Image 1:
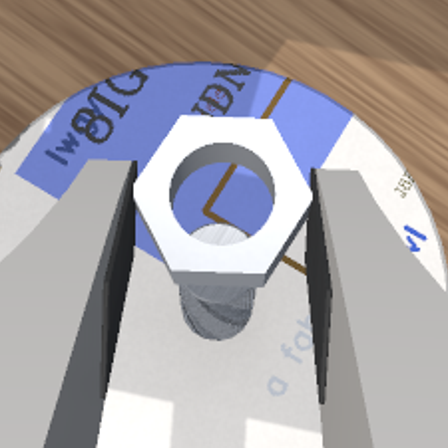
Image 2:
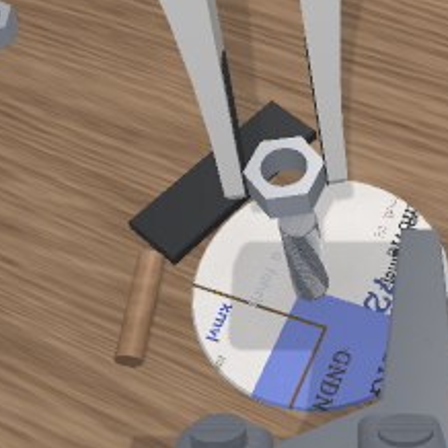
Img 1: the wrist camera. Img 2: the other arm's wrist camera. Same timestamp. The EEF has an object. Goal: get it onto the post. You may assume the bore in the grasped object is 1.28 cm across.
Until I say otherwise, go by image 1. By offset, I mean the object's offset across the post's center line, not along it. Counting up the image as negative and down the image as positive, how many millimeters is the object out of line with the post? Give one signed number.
-2.7 mm
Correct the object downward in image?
Yes
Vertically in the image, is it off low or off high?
High
